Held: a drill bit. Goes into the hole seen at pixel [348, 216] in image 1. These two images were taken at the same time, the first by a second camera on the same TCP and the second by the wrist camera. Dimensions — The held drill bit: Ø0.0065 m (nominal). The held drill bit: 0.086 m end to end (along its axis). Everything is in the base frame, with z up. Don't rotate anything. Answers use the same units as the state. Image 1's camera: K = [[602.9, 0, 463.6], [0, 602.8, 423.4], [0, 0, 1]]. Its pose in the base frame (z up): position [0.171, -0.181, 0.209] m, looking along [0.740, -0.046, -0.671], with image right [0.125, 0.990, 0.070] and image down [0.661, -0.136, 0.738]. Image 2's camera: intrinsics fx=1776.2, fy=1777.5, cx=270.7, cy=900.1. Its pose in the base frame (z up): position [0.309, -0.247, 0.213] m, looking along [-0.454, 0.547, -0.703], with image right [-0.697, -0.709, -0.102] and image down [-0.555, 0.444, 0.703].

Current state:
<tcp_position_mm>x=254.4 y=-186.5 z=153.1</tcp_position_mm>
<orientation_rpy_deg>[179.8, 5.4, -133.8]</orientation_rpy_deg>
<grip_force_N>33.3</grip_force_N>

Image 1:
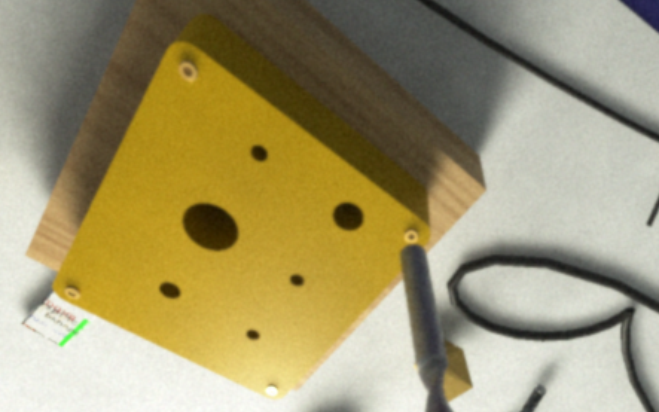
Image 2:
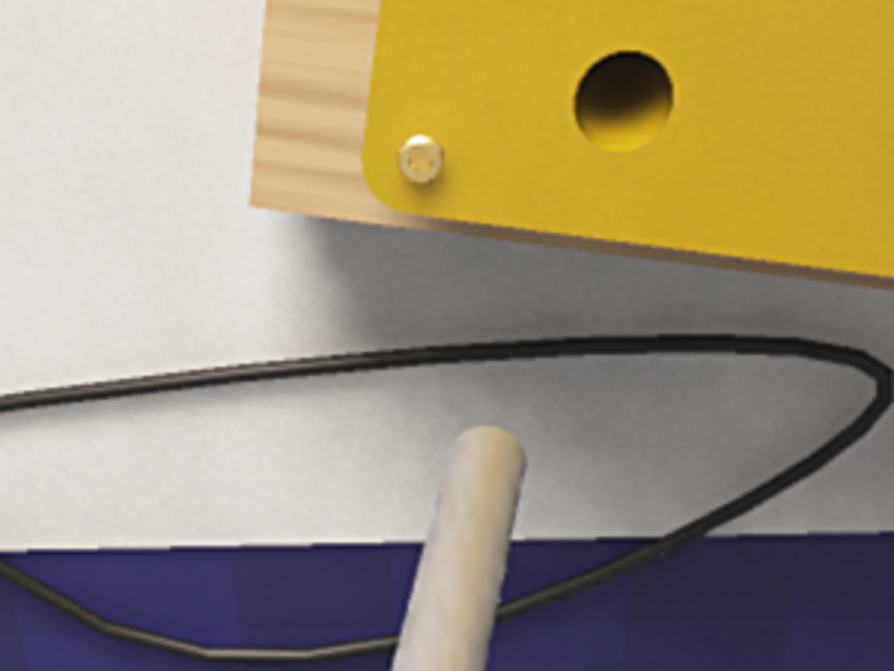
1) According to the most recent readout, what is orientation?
[179.8, 5.4, -133.8]

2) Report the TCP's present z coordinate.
153.1 mm

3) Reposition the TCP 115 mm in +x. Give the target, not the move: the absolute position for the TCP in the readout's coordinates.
x=369.4 y=-186.5 z=153.1
